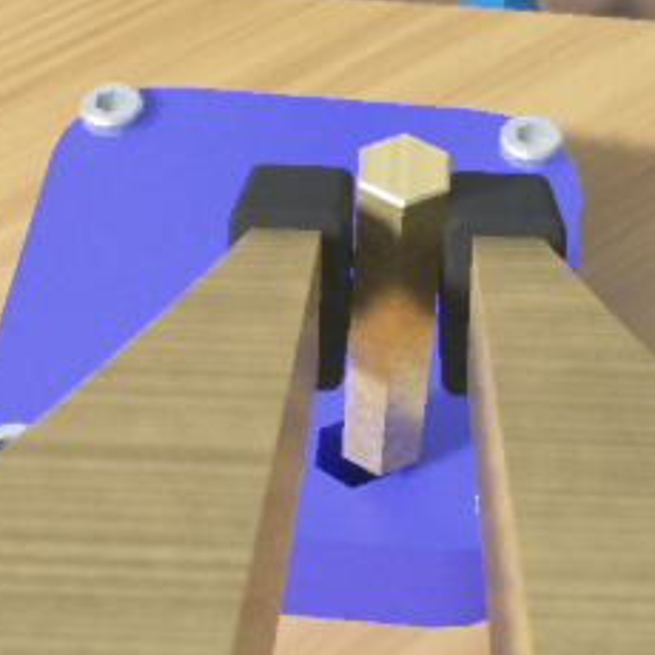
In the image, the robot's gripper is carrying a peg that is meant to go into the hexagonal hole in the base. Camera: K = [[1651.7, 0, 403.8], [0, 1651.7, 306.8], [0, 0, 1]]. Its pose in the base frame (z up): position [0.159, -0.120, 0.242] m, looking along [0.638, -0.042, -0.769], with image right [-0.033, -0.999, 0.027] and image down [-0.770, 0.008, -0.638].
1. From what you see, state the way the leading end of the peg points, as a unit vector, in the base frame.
[-0.02, 0.04, -1.00]
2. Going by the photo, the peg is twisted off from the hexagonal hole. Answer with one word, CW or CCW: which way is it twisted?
CCW
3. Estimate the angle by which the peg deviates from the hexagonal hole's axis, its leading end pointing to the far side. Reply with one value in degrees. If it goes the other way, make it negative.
-1
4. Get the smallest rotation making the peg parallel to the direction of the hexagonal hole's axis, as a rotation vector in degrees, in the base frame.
[-2, -1, 0]
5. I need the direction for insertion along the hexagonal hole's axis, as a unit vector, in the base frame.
[0.00, 0.00, -1.00]
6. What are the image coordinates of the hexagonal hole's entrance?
(356, 450)
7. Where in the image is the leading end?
(380, 442)
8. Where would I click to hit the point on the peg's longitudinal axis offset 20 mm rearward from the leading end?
(392, 301)
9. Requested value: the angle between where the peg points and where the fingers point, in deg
59
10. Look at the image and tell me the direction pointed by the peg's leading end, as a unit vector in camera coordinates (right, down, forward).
[-0.06, 0.66, 0.75]
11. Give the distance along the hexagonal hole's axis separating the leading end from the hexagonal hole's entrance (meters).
0.002
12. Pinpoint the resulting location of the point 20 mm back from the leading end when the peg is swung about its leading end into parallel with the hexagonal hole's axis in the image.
(384, 305)
